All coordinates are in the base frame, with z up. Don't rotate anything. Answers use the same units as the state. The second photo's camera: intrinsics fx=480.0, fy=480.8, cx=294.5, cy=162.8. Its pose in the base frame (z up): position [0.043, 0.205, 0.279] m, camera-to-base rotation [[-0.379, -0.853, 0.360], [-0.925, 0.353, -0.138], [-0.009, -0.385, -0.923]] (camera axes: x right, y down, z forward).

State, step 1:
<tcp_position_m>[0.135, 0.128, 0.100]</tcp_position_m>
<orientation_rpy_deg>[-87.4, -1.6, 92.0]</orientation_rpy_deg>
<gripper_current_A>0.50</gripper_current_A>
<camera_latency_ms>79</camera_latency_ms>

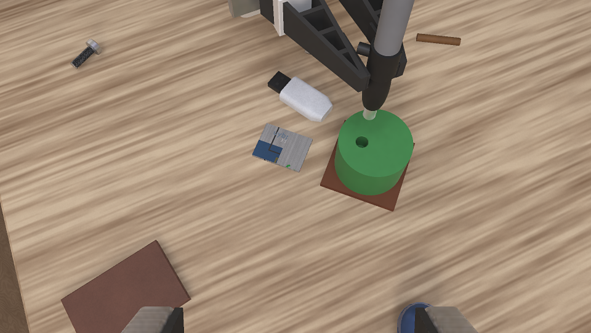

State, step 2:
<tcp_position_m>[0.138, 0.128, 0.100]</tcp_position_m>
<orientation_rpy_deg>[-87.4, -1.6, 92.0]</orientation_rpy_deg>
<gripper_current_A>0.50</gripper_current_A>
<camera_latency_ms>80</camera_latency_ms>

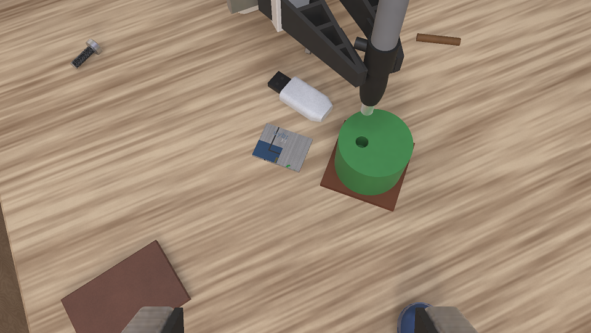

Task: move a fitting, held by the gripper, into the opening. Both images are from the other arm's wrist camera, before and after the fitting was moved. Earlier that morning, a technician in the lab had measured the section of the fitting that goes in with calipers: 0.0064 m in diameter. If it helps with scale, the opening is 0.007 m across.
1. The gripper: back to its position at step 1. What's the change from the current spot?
[-0.003, 0.000, 0.000]
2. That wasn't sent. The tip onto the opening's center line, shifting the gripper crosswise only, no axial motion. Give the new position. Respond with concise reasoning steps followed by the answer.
Now at [0.138, 0.128, 0.100]
Move by [-0.003, 0.000, 0.000]
x: 0.138 - 0.003 = 0.135
y: 0.128 + 0.000 = 0.128
z: 0.100 + 0.000 = 0.100
=> [0.135, 0.128, 0.100]
